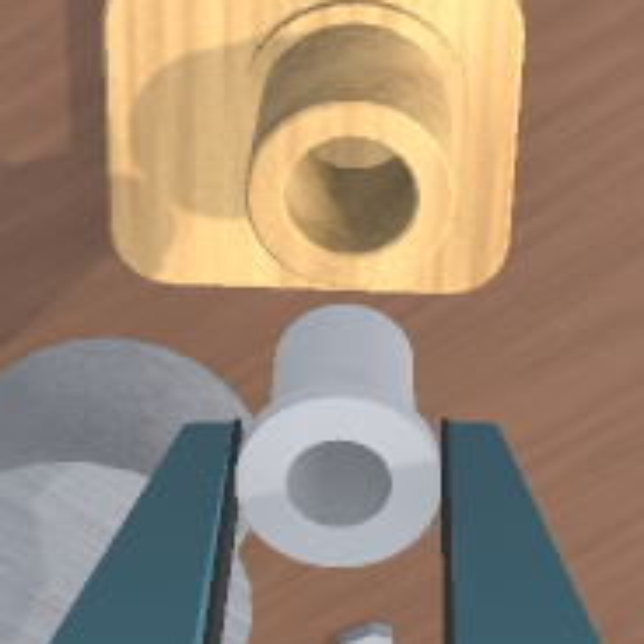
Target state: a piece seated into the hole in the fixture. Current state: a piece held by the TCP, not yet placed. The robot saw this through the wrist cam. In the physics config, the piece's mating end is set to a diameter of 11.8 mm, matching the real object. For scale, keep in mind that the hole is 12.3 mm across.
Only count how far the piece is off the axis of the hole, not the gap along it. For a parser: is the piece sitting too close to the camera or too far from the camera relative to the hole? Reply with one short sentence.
It is too far from the camera.
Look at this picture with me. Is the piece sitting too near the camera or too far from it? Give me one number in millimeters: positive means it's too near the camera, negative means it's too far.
-7.3 mm
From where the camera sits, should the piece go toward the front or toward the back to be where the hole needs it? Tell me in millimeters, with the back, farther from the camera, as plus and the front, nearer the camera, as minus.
-7.3 mm
